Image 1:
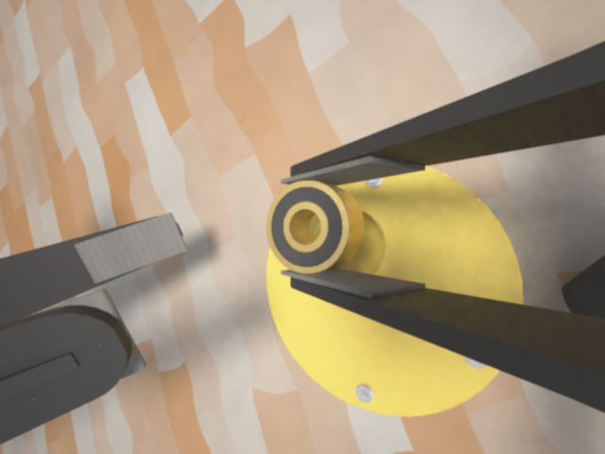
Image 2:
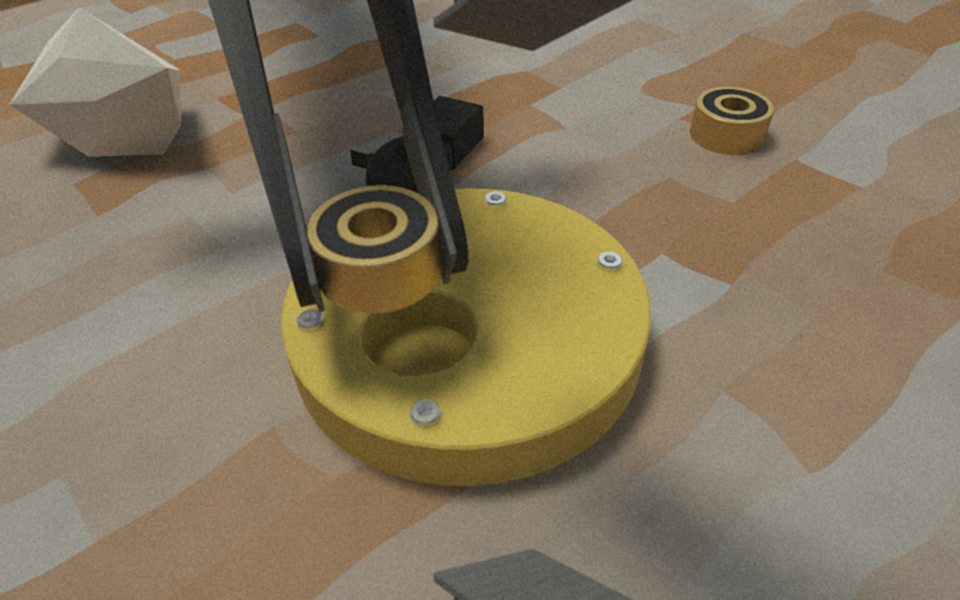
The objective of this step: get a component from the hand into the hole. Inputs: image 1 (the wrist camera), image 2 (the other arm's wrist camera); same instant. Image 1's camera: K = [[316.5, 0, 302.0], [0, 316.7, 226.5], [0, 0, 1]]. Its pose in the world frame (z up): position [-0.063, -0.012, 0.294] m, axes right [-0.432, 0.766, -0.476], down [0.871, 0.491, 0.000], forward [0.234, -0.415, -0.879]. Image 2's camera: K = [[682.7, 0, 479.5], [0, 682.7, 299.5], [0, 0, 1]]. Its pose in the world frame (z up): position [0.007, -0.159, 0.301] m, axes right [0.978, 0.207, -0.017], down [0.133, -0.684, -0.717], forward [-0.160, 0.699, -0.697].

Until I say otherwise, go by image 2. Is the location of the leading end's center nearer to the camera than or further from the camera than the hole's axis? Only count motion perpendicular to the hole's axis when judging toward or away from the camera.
nearer
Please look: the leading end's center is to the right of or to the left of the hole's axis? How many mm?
left, 7.1 mm
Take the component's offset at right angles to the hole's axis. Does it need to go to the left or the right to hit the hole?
right
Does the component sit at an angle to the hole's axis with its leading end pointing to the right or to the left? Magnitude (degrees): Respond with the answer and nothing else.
0 degrees
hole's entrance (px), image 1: (347, 245)
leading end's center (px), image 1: (323, 226)
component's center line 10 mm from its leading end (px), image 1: (309, 226)
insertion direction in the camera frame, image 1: [0.48, 0.00, 0.88]
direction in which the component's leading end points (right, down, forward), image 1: [0.48, 0.00, 0.88]
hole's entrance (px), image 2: (418, 329)
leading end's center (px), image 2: (380, 269)
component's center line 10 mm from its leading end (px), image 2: (374, 235)
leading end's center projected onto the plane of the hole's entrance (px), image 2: (390, 336)
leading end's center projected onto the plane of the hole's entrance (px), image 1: (347, 226)
